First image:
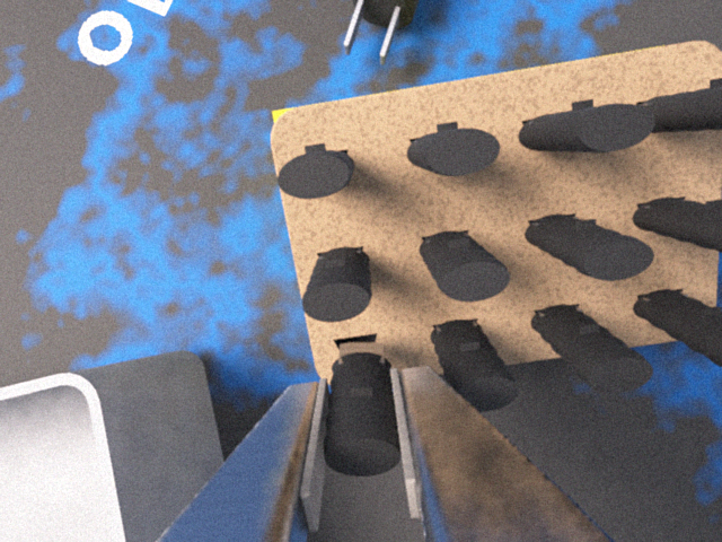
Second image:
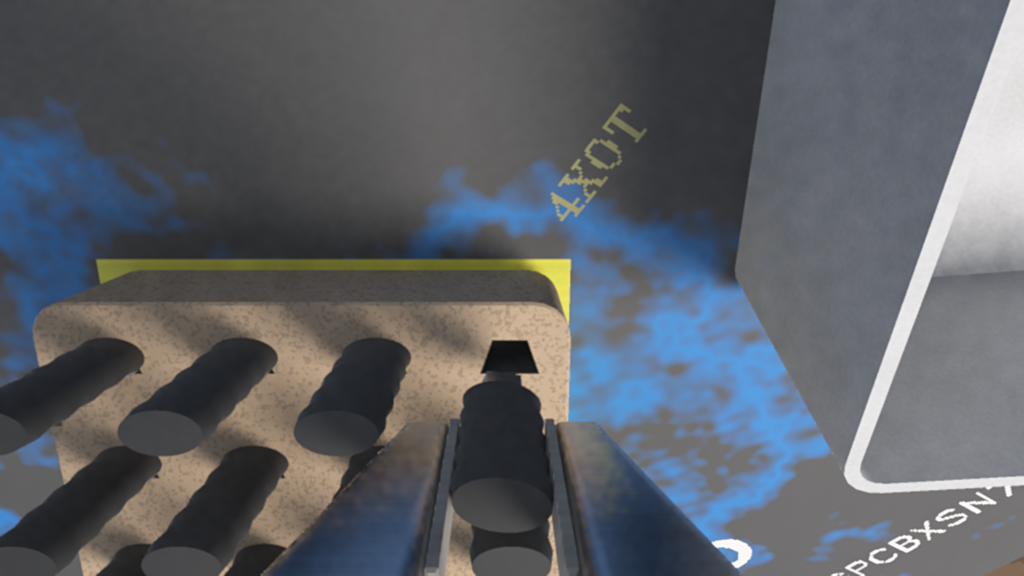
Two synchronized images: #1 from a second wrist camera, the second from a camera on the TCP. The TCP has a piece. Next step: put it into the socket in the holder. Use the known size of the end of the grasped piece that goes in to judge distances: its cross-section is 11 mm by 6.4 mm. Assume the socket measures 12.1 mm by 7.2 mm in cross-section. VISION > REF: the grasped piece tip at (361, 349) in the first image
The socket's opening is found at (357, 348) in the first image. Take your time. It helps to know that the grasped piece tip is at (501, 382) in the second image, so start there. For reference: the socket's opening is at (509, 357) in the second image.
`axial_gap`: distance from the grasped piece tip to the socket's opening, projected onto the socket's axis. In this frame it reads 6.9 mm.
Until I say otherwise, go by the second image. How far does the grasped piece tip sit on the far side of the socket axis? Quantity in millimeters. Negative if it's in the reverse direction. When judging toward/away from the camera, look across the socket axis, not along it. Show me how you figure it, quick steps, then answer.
The second image: tip at (501, 382), socket at (509, 357)
The first image: tip at (361, 349), socket at (357, 348)
Let g be the gap along the axis, d the offset away from the second image's camera, and s the offset to the right in the second image
s ≈ -1.7 mm
In the second image it looks 5.0 mm out along the axis: 0.37 g + 0.93 d + 0.02 s = 5.0
In the first image it looks 0.3 mm out along the axis: 0.42 g - 0.89 d + 0.17 s = 0.3
Solving: g = 7.0 mm, d = 2.6 mm
So: +2.6
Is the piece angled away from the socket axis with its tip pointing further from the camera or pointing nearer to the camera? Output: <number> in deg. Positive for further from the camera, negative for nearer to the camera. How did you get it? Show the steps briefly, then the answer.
If it were straight, the piece would be seen about 24° from end-on
It's seen about 22° from end-on
Its tail end leans 24 - 22 = 2° nearer to the camera, so its tip points further from the camera
So: +2
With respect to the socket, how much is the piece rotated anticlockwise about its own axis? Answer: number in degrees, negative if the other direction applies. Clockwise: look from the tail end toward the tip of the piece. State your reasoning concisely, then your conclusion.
Across its tip, its midline runs from (484, 380) to (518, 384)
Matched to the socket, that would run from (484, 382) to (519, 382)
So it's rolled about 8° clockwise
So: -8
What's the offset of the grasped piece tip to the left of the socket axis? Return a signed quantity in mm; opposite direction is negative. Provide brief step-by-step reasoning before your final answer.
Tip at (501, 382), socket at (509, 357)
Gap along the axis ≈ 6.9 mm
Pushed straight in, it lands at (501, 368)
Its miss has a component of 7.9 px to the left
Scale that way ≈ 4.73 px/mm
Offset = 7.9 / 4.73 = 1.7 mm
So: +1.7
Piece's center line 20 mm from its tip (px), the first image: (361, 390)
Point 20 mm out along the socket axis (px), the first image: (356, 383)
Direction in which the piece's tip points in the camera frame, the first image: [0.00, -0.29, 0.96]
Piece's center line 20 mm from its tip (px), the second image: (502, 427)
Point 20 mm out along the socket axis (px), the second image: (511, 398)
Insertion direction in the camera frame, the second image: [0.00, -0.26, 0.97]
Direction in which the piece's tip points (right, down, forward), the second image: [0.00, -0.23, 0.97]
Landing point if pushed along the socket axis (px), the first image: (361, 339)
